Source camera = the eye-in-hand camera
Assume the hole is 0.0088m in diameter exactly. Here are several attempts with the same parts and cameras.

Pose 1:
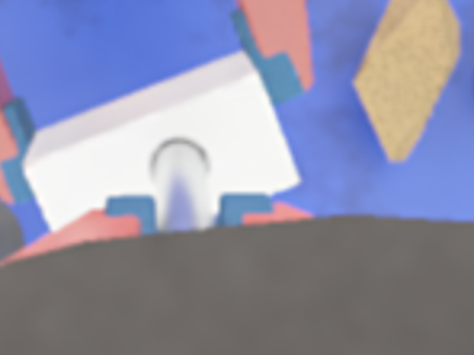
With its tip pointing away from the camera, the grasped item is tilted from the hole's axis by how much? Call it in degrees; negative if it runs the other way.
0

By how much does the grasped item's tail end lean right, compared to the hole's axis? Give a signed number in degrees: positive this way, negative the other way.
0
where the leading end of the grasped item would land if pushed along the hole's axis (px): (179, 166)

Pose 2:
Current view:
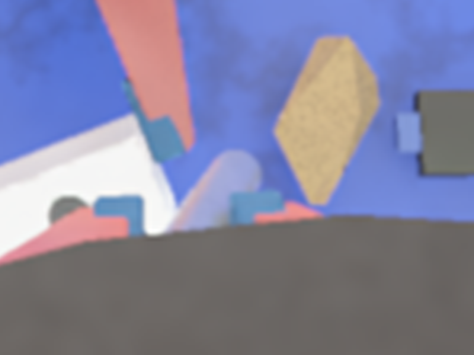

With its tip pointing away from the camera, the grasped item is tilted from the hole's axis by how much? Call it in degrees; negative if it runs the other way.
1

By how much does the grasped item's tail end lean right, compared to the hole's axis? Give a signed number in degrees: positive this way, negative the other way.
-16
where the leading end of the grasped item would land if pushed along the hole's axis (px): (227, 148)

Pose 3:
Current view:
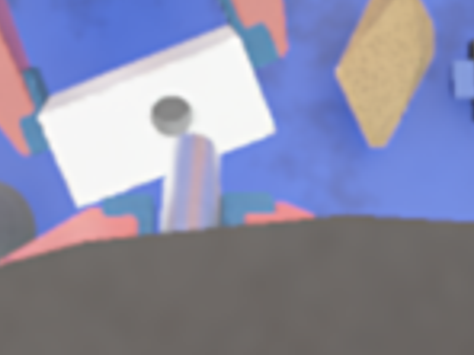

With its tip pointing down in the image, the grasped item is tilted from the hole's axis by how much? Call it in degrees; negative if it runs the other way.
-7

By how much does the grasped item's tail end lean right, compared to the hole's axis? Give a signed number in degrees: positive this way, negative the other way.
-3
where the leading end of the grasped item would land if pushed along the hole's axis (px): (186, 120)

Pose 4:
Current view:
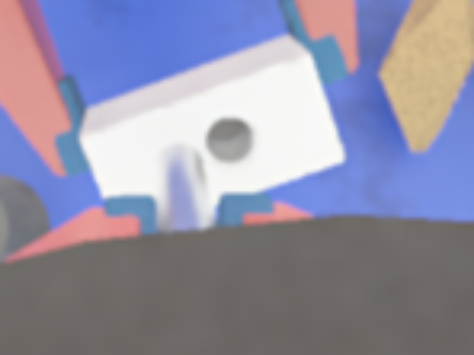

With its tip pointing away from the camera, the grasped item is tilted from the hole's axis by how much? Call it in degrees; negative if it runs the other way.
0

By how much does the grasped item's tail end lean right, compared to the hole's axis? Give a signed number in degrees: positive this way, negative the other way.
0
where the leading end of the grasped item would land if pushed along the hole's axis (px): (177, 153)

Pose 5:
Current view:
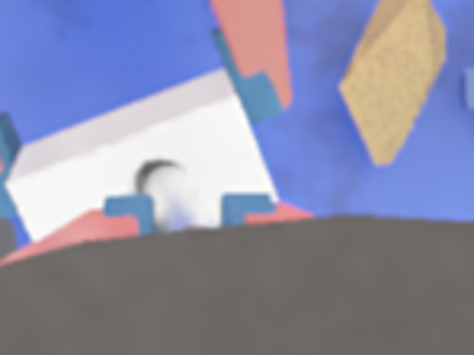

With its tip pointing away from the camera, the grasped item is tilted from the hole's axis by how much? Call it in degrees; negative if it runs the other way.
10

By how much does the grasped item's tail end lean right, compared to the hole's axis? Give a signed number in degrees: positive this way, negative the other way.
3
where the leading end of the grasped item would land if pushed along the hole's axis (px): (168, 184)

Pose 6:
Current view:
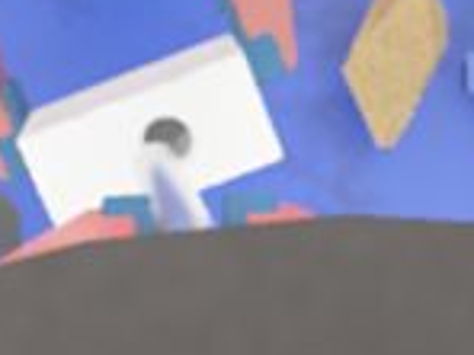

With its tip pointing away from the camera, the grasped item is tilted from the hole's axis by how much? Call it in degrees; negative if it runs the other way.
-1

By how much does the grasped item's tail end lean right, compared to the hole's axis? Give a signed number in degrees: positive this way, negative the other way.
7
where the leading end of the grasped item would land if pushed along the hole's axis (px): (154, 154)

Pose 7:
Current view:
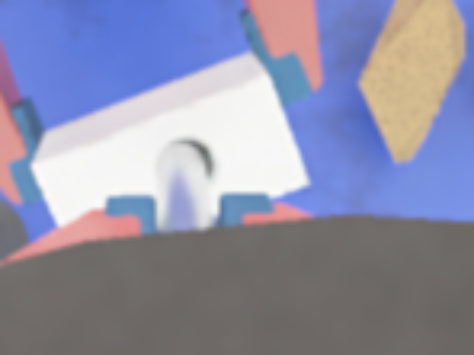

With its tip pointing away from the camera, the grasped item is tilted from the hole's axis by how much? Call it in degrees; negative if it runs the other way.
0

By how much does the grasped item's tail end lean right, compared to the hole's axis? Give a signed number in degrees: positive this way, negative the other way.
0
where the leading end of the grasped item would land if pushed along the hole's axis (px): (179, 166)
